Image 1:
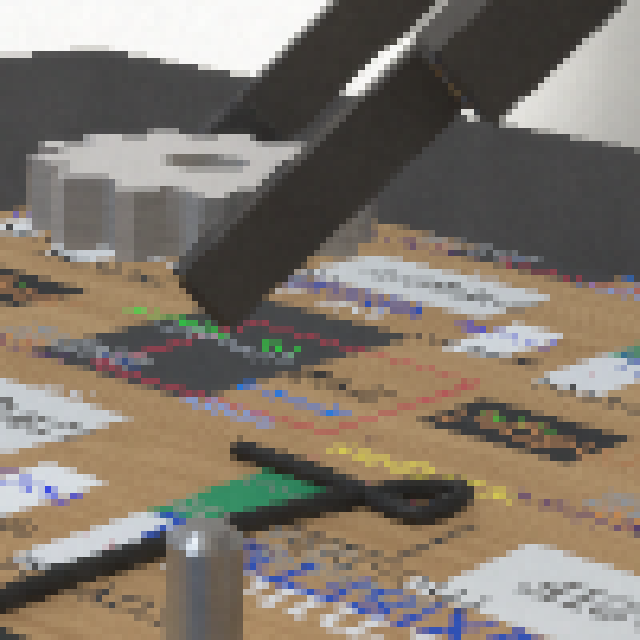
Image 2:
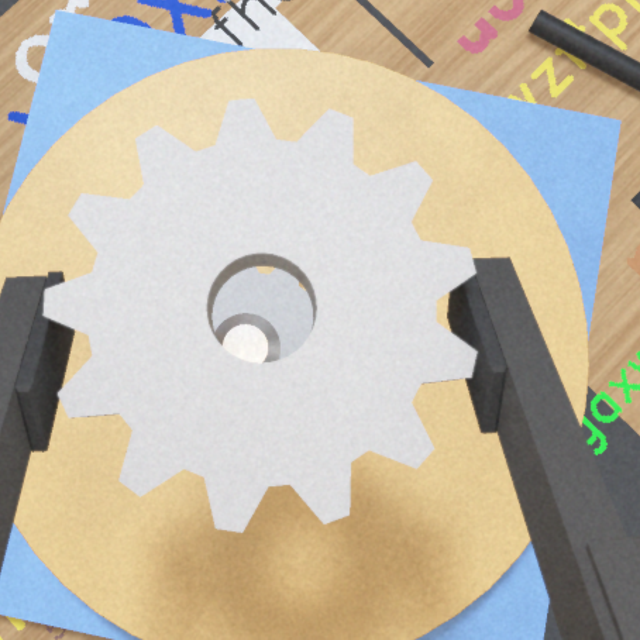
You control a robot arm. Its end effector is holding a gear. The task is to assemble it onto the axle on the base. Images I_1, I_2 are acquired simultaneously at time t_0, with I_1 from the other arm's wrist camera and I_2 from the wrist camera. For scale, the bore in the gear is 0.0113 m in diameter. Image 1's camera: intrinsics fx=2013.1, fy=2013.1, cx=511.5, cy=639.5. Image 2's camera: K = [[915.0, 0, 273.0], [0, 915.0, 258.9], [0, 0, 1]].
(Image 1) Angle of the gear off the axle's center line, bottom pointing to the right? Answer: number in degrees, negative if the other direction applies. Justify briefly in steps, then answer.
Bottom at (204, 229)
10 mm back along its center line: (205, 152)
If it were straight, that would be at (205, 152)
The difference has a component of 0.0 px to the right
At about 7.83 px/mm, that's 0.0 / 7.83 = 0.0 mm
Its rear end leans asin(0.0 / 10) = 0° that way
=> 0

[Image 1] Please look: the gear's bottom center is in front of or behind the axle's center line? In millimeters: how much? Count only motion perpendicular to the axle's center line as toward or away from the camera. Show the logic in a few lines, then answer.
Bottom at (204, 229), axle at (206, 526)
Gap along the axis ≈ 40.3 mm
Pushed straight on, it lands at (199, 517)
Its miss has a component of 7.8 px away from the viewer
Scale that way ≈ 2.52 px/mm
Offset = 7.8 / 2.52 = 3.1 mm
=> behind, 3.1 mm

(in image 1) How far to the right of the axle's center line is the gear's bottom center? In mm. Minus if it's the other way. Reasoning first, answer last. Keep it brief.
Bottom at (204, 229), axle at (206, 526)
Gap along the axis ≈ 40.3 mm
Pushed straight on, it lands at (199, 517)
Its miss has a component of 6.5 px to the left
Scale that way ≈ 7.3 px/mm
Offset = 6.5 / 7.3 = 0.9 mm
=> -0.9
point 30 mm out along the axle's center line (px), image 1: (209, 312)
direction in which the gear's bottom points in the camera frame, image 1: [-0.08, 0.92, 0.40]
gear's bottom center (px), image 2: (262, 316)
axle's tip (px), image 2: (245, 347)
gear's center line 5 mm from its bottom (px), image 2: (262, 311)
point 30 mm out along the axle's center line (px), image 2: (237, 330)
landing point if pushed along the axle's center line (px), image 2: (265, 342)

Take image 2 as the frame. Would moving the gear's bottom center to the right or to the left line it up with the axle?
left

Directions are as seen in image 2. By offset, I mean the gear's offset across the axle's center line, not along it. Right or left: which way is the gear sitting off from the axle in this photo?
right
